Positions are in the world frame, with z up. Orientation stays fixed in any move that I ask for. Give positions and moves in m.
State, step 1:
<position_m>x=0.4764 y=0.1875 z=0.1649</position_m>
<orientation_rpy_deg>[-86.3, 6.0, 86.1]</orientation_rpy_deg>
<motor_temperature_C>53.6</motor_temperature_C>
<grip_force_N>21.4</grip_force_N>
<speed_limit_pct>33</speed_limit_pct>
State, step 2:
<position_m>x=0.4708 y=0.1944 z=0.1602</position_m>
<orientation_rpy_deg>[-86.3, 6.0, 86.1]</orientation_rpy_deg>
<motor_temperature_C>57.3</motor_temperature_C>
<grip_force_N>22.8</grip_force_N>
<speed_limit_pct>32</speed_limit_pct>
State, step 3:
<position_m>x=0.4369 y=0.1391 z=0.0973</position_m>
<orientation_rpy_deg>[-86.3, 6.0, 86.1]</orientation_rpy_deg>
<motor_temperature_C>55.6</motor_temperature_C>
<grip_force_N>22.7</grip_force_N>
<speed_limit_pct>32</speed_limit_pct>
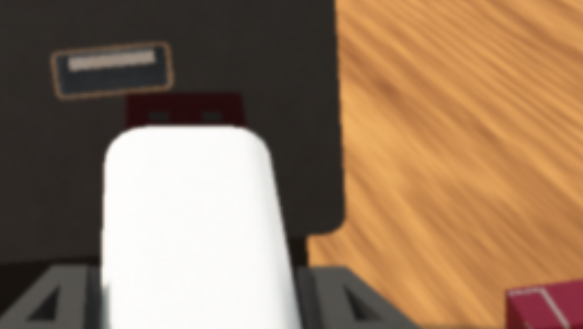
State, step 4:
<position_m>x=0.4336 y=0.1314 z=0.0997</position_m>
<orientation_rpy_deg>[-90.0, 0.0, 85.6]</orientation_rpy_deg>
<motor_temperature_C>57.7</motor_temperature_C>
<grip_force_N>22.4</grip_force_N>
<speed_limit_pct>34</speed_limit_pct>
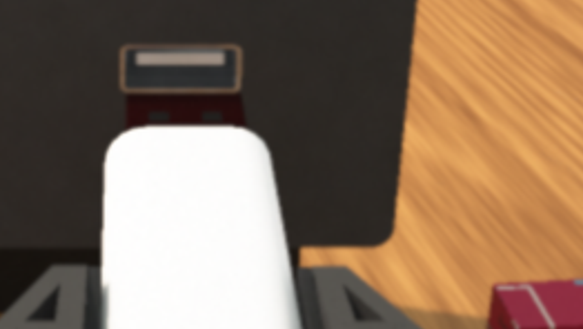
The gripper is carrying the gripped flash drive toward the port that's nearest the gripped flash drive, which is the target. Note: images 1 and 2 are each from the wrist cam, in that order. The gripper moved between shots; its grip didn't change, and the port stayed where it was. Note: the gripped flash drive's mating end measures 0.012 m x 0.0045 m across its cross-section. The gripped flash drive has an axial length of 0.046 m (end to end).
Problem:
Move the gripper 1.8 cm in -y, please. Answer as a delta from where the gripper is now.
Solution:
x=0.0000 y=-0.0180 z=0.0000
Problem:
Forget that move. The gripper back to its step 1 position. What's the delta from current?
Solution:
x=0.0428 y=0.0561 z=0.0652
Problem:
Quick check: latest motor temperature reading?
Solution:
57.7 C
